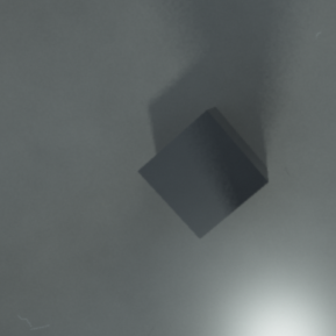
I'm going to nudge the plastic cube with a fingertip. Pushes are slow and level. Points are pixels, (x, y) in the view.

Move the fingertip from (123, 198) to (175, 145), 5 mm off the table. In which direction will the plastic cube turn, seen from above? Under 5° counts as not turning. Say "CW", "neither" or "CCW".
CW
